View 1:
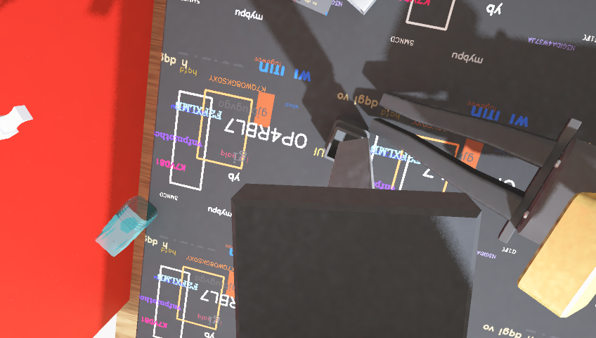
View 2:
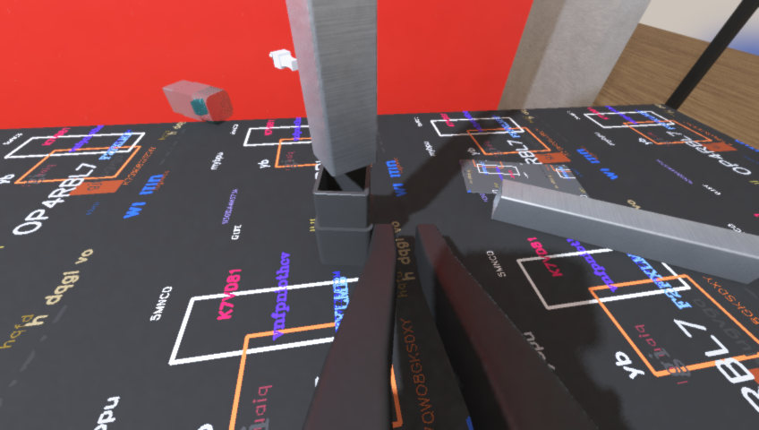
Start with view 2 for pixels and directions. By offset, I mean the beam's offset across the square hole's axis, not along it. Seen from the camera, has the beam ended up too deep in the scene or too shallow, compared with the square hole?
Too shallow
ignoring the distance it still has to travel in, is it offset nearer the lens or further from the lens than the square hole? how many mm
nearer the lens, 7.1 mm
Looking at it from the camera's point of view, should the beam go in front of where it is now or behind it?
behind
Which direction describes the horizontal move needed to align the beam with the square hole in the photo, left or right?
Left
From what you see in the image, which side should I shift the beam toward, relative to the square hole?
The left
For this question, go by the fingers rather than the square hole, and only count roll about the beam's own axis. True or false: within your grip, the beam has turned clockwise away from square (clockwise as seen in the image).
False
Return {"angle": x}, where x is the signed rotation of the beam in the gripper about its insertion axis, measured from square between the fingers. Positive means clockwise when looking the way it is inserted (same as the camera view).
{"angle": -11}
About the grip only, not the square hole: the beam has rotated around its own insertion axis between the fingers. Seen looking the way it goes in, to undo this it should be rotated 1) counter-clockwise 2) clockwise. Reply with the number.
2
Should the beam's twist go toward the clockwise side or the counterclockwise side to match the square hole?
clockwise
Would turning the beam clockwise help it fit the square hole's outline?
Yes.
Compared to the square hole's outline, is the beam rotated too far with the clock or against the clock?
against
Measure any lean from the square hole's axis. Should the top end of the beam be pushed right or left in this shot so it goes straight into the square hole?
Right.
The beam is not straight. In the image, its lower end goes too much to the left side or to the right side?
right
